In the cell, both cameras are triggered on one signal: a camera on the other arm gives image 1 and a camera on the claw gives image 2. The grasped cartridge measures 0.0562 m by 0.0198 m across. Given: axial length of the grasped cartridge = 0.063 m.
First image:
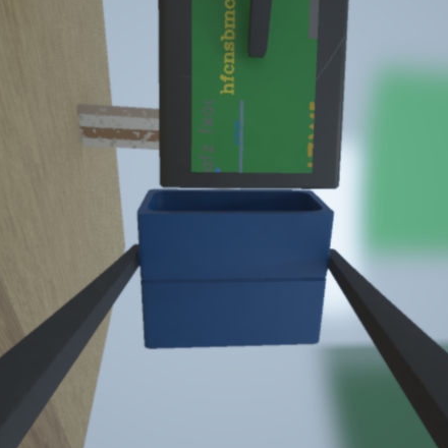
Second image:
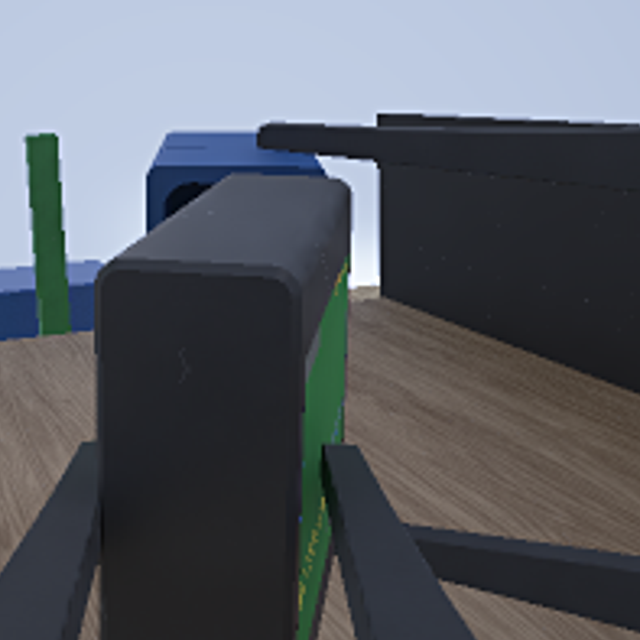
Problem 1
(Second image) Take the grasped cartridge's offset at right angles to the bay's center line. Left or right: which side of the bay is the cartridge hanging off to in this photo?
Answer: right
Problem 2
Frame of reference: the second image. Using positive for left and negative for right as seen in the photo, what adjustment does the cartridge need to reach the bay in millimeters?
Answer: +7.2 mm
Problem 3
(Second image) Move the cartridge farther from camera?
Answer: Yes
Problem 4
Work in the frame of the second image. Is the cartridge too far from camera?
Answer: No
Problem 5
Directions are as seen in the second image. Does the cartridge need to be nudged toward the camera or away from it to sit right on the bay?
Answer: Away from it
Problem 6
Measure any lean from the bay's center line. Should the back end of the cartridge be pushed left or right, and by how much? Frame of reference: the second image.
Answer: Right, 10.6°
